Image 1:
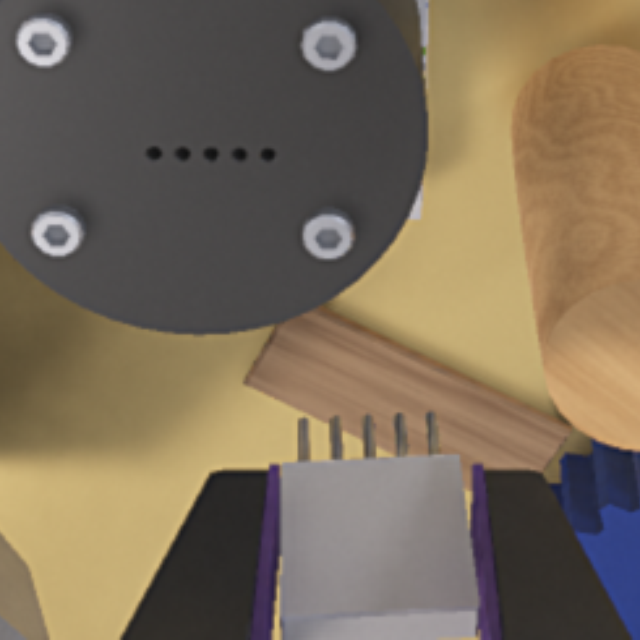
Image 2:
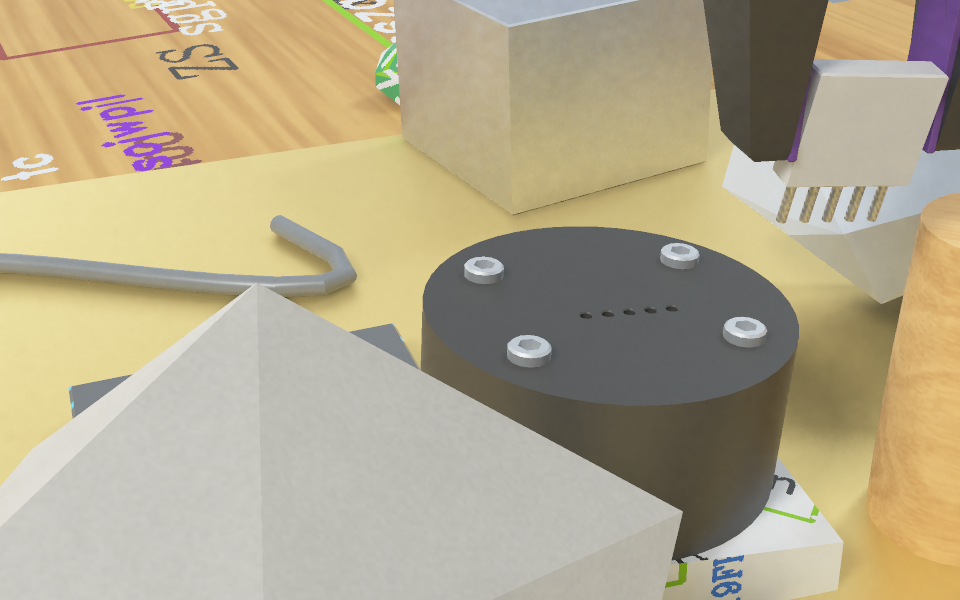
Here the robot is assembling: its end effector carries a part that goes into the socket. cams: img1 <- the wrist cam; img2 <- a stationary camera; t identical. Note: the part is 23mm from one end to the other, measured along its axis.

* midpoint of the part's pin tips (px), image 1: [367, 418]
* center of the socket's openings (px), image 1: [211, 154]
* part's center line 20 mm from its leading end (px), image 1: [378, 596]
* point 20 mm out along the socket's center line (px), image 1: [187, 253]
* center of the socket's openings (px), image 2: [629, 311]
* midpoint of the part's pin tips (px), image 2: [826, 219]
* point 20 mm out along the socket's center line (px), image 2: [642, 192]
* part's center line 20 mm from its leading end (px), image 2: [870, 89]
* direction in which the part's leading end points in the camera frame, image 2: [-0.14, 0.81, 0.57]
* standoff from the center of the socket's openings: 22.8 mm
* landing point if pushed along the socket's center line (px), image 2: [800, 362]
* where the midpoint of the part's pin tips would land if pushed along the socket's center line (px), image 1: [368, 287]
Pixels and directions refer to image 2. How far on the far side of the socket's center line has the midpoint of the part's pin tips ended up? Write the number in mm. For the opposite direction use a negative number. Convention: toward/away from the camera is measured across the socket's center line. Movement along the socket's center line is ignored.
-7.9
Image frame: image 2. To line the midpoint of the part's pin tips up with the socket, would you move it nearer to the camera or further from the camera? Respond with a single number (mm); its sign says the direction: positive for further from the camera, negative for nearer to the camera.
7.9
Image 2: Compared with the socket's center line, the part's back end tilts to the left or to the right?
right
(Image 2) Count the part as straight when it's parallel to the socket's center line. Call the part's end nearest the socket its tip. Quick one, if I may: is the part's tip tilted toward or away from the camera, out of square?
Away
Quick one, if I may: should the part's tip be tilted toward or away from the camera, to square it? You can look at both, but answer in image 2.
Toward
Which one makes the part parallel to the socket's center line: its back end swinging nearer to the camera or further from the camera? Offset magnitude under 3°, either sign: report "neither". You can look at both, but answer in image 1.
nearer
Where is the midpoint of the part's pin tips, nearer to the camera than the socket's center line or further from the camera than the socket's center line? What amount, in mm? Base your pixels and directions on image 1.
further, 16.7 mm
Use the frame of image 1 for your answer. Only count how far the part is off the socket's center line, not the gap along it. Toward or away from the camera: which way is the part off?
Away from the camera
